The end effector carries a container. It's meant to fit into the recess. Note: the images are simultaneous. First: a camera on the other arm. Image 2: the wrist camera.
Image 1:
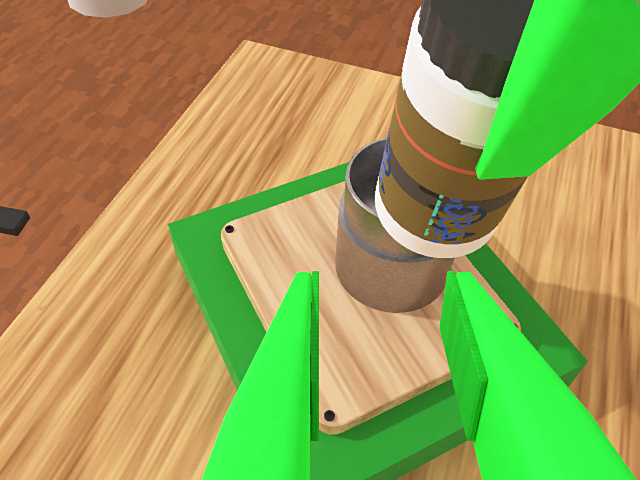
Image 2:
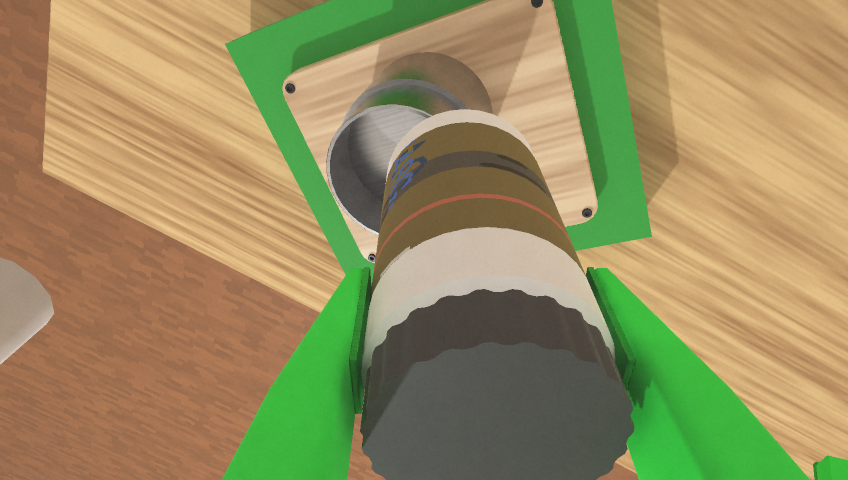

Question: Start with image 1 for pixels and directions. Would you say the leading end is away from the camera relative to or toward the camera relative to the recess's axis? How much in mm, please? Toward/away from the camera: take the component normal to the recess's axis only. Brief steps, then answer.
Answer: Image 1: leading end at (436, 205), recess at (408, 177)
Image 2: leading end at (461, 179), recess at (398, 178)
Let g be the gap along the axis, d the offset away from image 1's camera, and s the offset to the right in image 1
s ≈ 13.0 mm
In image 1 it looks -8.7 mm out along the axis: 0.72 g + 0.69 d - 0.02 s = -8.7
In image 2 it looks 18.0 mm across the axis (right is positive): -1.0 d - 0.07 s = 18.0
Solving: g = 6.4 mm, d = -18.9 mm
Answer: toward, 18.9 mm

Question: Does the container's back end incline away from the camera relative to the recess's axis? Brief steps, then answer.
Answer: Leading end at (436, 205)
50 mm back along its center line: (470, 119)
If it were straight, that would be at (462, 98)
The difference has a component of 17.1 px toward the camera
At about 1.99 px/mm, that's 17.1 / 1.99 = 8.6 mm
Its back end leans asin(8.6 / 50) = 10° that way, so its leading end points away from the camera
Answer: no

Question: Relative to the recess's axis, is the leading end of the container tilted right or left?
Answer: left

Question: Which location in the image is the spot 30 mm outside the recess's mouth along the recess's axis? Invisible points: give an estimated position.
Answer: (419, 120)

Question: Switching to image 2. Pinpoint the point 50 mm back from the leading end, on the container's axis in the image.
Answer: (473, 273)

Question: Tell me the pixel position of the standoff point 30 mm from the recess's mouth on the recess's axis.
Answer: (375, 223)

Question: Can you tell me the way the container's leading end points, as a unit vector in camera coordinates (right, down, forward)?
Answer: [0.00, -0.55, 0.84]

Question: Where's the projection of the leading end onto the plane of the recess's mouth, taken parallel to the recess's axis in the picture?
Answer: (463, 170)

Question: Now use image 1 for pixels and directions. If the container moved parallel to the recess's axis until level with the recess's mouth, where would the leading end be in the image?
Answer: (433, 217)

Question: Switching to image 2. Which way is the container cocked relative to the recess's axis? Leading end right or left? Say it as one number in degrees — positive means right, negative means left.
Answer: -10

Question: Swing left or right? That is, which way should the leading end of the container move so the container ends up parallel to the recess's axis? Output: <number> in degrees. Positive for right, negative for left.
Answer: 10
